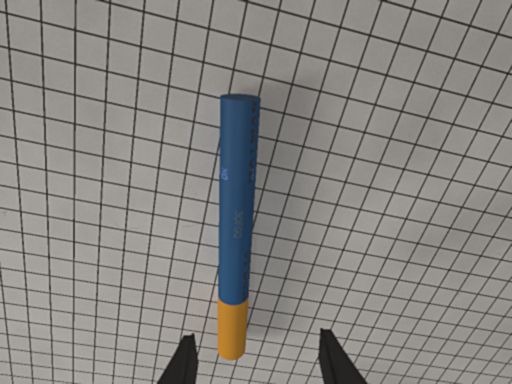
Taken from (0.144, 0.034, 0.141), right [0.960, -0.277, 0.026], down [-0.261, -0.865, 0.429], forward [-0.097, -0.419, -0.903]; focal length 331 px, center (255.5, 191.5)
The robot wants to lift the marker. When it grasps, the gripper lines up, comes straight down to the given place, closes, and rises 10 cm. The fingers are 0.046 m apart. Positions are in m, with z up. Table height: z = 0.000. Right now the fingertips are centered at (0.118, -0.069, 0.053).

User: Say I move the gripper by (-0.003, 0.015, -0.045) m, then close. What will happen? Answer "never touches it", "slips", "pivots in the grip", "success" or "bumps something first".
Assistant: success

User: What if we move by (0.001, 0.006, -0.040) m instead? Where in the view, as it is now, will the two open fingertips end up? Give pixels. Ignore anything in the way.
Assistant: (205, 269) and (301, 265)

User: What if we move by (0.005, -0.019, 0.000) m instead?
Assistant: (224, 378) and (339, 373)
